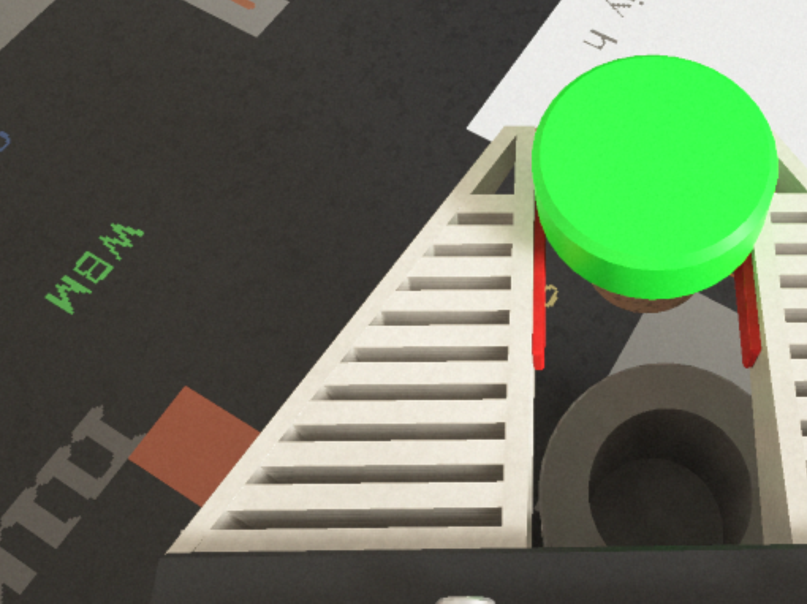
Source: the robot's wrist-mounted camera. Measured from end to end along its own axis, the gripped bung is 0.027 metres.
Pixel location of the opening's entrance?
(670, 490)
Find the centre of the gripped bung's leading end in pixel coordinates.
(646, 252)
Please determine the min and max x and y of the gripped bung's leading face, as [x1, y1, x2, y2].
[582, 195, 709, 313]
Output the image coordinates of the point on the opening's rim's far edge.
(688, 411)
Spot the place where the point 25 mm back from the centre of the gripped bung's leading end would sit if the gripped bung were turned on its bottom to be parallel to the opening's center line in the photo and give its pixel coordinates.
(661, 158)
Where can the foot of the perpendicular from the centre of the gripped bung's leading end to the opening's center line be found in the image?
(673, 484)
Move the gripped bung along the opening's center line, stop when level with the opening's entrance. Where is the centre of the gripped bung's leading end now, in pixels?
(644, 263)
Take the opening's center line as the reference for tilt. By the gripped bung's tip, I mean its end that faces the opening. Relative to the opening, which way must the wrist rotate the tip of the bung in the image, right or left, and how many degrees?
Left, 2 degrees
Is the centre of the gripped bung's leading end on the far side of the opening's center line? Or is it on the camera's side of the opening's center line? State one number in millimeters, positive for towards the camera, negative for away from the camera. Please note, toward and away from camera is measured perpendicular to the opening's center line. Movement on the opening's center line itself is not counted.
-28
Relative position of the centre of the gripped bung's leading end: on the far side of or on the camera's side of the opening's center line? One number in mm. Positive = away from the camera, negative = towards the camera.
28
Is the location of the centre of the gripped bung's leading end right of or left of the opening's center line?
Left
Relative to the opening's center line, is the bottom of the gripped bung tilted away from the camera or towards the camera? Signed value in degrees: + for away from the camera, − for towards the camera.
1
